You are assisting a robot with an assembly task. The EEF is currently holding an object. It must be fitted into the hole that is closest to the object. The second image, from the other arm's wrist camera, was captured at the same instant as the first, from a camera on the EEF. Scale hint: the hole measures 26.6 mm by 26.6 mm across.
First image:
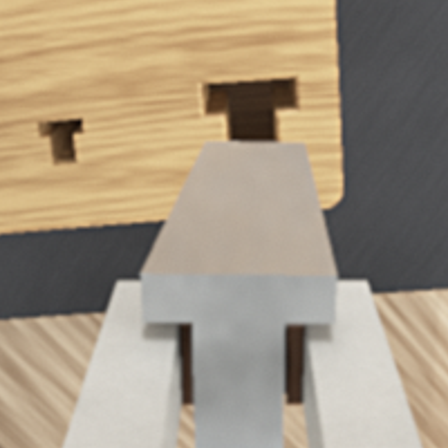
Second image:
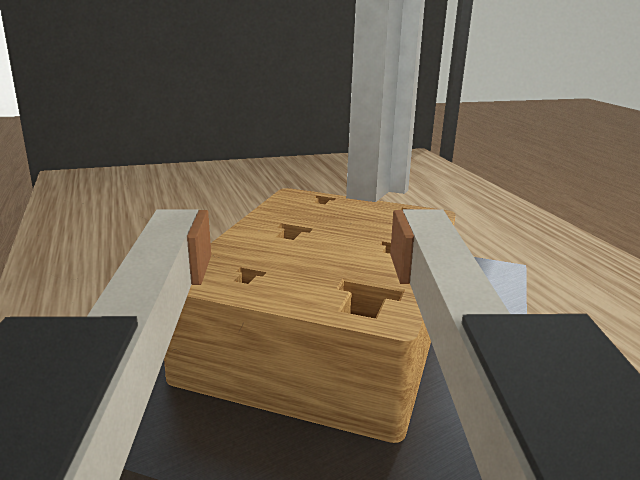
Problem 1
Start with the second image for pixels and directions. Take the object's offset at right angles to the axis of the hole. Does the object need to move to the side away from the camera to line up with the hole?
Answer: Yes

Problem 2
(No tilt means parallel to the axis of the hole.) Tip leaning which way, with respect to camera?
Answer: Toward the camera.

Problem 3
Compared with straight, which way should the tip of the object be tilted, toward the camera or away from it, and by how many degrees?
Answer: Away from the camera, 5°

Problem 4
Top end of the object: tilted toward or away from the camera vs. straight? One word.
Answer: away

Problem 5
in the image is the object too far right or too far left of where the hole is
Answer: too far left

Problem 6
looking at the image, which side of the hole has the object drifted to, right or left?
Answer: left

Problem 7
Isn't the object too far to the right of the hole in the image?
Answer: No
